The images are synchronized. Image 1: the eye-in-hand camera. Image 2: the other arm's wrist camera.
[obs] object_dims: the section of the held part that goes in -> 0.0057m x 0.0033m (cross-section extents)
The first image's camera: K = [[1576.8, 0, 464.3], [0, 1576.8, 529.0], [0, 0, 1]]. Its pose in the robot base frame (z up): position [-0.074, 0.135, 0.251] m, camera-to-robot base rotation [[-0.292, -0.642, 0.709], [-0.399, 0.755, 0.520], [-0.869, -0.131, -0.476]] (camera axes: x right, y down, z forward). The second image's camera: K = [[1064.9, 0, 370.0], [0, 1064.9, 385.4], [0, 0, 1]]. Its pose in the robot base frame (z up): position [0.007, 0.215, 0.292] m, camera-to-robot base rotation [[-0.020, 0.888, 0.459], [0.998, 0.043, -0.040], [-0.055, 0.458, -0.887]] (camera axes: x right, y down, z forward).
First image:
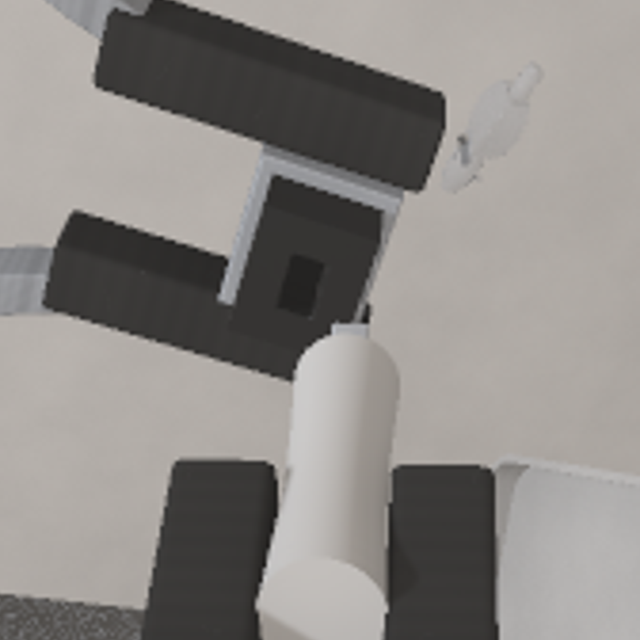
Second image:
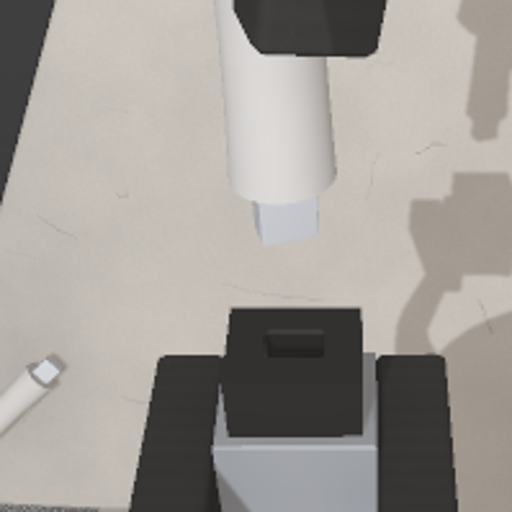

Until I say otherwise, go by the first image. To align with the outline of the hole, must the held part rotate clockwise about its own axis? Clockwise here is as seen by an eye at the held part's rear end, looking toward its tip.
Yes
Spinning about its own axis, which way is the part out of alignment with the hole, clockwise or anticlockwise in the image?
It's out anticlockwise.
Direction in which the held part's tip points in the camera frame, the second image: [0.01, 0.70, 0.71]
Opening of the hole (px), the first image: [302, 286]
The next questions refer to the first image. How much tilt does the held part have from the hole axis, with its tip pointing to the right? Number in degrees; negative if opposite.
0
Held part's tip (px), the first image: [351, 350]
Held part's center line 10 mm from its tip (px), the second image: [280, 143]
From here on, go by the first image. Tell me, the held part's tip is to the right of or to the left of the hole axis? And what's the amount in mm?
5.3 mm right
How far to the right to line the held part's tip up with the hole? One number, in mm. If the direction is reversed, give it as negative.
-5.3
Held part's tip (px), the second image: [287, 231]
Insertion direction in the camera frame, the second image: [0.00, 0.70, 0.71]
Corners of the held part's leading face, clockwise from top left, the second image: [254, 227], [310, 216], [320, 235], [263, 247]
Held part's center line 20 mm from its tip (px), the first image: [338, 465]
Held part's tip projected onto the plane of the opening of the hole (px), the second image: [292, 309]
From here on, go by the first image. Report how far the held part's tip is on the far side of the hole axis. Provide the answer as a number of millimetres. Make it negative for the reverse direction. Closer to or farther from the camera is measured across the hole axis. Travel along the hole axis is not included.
0.5
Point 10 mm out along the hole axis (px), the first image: [293, 335]
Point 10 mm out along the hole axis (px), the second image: [288, 267]
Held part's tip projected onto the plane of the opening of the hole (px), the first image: [356, 300]
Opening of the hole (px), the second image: [293, 344]
